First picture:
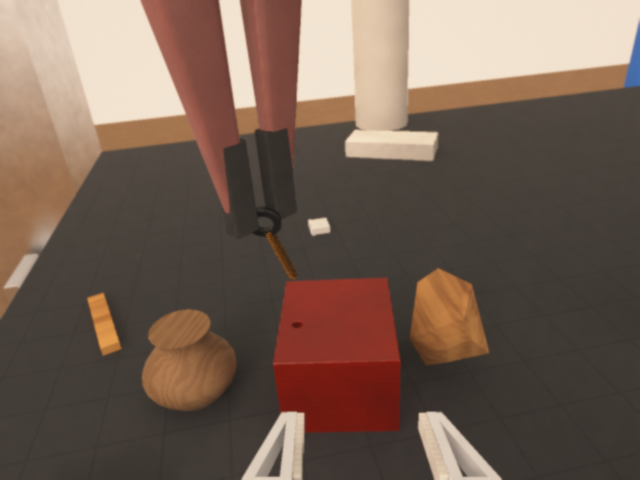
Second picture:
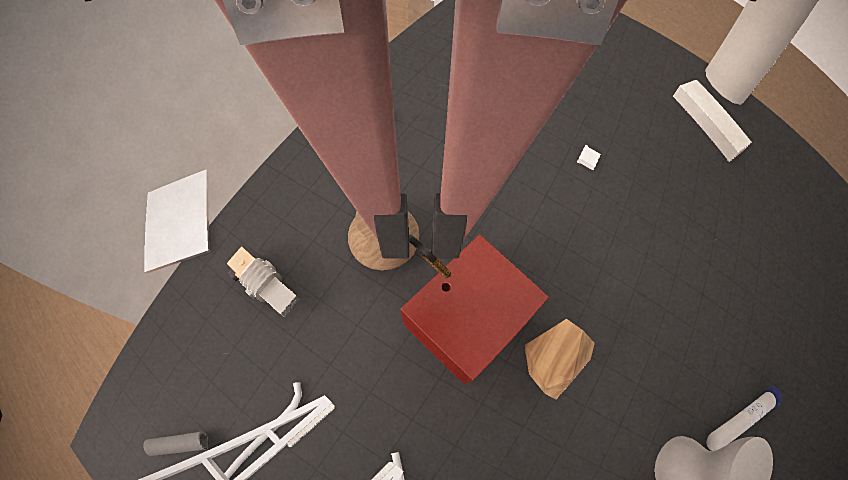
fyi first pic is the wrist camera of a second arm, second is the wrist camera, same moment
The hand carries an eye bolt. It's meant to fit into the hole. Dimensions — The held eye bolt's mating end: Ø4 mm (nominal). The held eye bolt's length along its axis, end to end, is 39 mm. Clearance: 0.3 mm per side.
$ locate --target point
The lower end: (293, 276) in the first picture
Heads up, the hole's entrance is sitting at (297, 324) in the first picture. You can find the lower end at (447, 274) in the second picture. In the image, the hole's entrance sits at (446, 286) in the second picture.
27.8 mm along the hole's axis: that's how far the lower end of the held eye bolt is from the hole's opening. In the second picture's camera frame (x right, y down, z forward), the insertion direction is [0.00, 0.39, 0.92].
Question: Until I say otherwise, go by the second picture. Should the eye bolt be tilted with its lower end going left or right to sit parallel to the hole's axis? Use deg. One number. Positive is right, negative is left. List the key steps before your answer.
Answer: Lower end at (447, 274)
30 mm back along its center line: (423, 250)
If it were straight, that would be at (452, 248)
The difference has a component of 27.8 px left
At about 2.67 px/mm, that's 27.8 / 2.67 = 10.4 mm
Its top leans asin(10.4 / 30) = 20° that way, so its lower end points right
Answer: -20

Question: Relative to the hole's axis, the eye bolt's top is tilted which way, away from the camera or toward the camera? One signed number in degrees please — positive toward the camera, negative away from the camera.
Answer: 5

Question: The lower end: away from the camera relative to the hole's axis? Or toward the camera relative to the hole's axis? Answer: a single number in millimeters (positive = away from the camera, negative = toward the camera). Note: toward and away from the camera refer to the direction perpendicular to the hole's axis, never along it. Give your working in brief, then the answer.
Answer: The second picture: lower end at (447, 274), hole at (446, 286)
The first picture: lower end at (293, 276), hole at (297, 324)
Let g be the gap along the axis, d the offset away from the second picture's camera, and s the offset to the right in the second picture
s ≈ -0.6 mm
In the second picture it looks 5.5 mm out along the axis: 0.3 g + 0.95 d + 0.01 s = 5.5
In the first picture it looks 19.9 mm out along the axis: 0.78 g + 0.56 d + 0.26 s = 19.9
Solving: g = 27.9 mm, d = -3.0 mm
Answer: -3.0
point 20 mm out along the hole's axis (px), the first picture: (293, 287)
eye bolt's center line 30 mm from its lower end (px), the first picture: (265, 226)
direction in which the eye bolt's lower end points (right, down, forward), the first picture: [0.31, 0.68, 0.67]
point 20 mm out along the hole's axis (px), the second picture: (448, 274)
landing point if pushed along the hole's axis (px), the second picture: (443, 292)
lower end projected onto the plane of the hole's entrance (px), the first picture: (299, 328)

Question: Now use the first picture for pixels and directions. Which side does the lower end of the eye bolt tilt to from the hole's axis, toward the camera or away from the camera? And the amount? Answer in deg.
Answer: away, 13 deg

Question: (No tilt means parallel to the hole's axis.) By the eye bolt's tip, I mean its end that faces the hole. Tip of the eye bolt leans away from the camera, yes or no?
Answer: Yes
